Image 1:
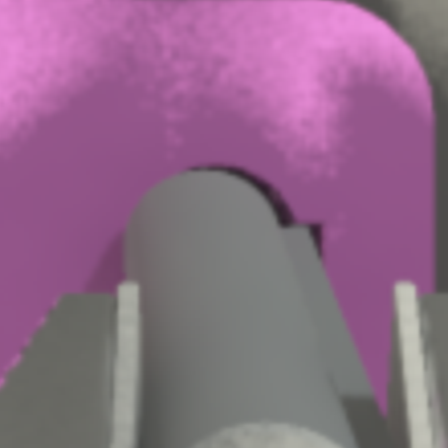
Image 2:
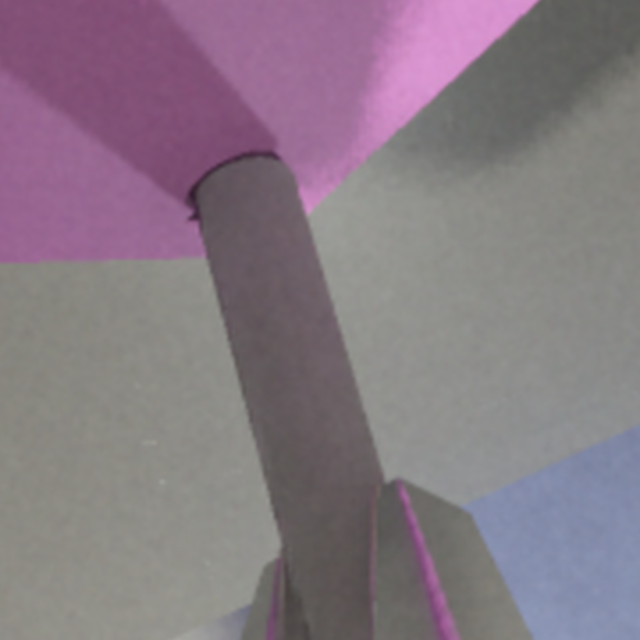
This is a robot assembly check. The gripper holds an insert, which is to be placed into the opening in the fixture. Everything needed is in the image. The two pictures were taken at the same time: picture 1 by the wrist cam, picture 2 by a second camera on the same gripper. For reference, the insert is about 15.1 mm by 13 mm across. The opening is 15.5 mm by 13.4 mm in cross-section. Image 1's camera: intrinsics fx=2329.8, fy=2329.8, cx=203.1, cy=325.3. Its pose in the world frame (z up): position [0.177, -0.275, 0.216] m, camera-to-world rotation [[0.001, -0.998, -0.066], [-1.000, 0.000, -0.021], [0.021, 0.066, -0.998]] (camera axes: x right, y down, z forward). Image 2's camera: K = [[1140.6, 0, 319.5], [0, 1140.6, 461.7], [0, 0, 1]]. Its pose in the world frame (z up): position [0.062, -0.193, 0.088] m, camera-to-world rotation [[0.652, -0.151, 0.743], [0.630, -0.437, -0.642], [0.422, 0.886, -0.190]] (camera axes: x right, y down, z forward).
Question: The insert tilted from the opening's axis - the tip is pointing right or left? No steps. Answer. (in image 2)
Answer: right
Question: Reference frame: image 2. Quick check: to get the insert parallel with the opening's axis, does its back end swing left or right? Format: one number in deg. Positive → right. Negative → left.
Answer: 9
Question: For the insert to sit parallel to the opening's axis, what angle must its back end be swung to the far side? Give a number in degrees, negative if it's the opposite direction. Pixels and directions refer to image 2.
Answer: 9
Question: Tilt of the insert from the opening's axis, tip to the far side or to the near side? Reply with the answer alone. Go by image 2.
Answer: far side
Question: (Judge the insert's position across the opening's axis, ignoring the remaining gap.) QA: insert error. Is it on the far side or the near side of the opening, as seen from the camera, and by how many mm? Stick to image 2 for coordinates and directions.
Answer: Near side, 1 mm
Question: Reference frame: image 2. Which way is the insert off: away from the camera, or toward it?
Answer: toward
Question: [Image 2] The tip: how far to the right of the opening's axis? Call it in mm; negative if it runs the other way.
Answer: 1
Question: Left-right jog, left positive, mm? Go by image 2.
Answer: 1 mm
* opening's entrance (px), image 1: (217, 246)
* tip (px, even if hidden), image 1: (202, 245)
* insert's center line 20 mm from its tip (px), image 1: (215, 311)
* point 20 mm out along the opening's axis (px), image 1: (224, 254)
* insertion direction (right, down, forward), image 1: [-0.02, -0.07, 1.00]
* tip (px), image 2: (245, 186)
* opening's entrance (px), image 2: (234, 182)
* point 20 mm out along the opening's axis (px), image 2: (298, 315)
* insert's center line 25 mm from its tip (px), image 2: (293, 356)
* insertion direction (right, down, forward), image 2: [-0.42, -0.89, 0.19]
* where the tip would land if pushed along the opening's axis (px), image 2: (240, 176)
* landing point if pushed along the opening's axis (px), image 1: (201, 245)
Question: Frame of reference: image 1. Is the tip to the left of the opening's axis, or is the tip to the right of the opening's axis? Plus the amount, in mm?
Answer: 1 mm left
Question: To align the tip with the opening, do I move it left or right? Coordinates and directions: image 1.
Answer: right
